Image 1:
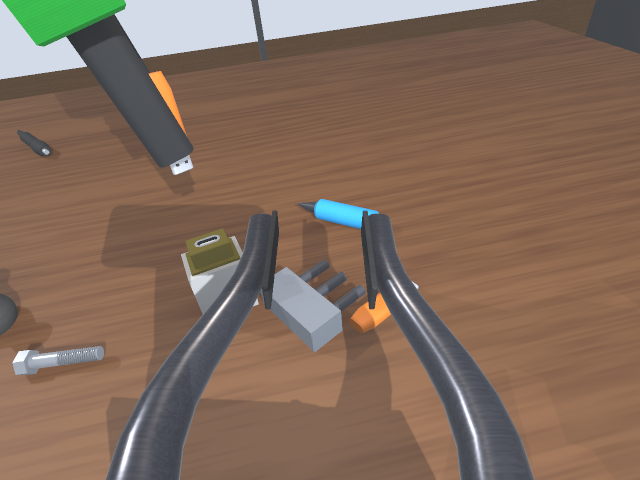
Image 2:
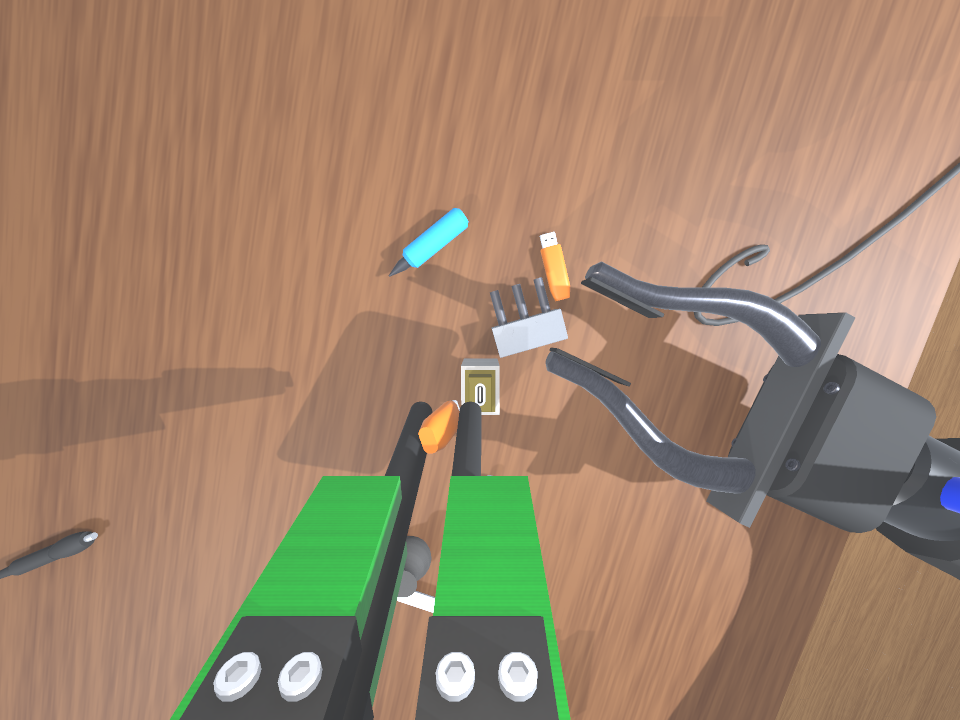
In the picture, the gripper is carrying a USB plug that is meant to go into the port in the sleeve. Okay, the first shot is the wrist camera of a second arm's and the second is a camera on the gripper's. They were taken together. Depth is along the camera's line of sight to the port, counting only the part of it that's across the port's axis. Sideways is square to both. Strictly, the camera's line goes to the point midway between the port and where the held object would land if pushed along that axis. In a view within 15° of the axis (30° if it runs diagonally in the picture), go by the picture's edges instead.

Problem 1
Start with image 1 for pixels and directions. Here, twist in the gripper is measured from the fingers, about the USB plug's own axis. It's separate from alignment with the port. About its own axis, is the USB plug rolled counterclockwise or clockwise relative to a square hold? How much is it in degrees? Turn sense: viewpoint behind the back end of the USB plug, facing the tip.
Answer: Counterclockwise, 19°

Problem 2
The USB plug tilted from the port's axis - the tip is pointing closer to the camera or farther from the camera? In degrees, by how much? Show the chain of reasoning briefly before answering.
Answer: Tip at (183, 171)
30 mm back along its center line: (154, 90)
If it were straight, that would be at (156, 93)
The difference has a component of 4.7 px farther from the camera
At about 0.91 px/mm, that's 4.7 / 0.91 = 5.2 mm
Its back end leans asin(5.2 / 30) = 10° that way, so its tip points closer to the camera
Answer: Closer, 10°

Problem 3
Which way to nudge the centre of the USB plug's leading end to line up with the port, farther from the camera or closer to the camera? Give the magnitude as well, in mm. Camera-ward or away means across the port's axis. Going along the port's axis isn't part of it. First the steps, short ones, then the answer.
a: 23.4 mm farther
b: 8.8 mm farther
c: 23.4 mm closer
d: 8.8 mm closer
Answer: Image 1: tip at (183, 171), port at (207, 240)
Image 2: tip at (457, 409), port at (480, 394)
Let g be the gap along the axis, d the offset away from image 1's camera, and s the offset to the right in image 1
s ≈ 0.3 mm
In image 1 it looks 28.4 mm out along the axis: 0.8 g + 0.6 d = 28.4
In image 2 it looks -8.8 mm across the axis (right is positive): -1.0 d - 0.02 s = -8.8
Solving: g = 28.9 mm, d = 8.8 mm
Answer: d

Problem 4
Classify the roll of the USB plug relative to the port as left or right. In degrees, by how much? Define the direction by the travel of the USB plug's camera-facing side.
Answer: Right, 19°
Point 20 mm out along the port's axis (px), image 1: (193, 201)
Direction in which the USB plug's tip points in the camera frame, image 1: [0.16, 0.85, 0.51]
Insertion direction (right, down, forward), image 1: [0.09, 0.76, 0.64]
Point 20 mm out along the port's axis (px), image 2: (479, 405)
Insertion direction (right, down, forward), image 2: [0.00, -0.14, 0.99]
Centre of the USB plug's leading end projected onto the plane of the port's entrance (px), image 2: (461, 393)
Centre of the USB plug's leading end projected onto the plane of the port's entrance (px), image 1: (203, 229)

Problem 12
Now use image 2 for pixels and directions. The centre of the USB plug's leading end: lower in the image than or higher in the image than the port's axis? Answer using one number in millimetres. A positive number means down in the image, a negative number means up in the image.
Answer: -0.5

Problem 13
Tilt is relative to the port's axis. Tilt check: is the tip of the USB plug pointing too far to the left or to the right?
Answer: right

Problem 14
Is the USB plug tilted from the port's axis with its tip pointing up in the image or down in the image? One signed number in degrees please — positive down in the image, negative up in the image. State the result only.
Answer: 0
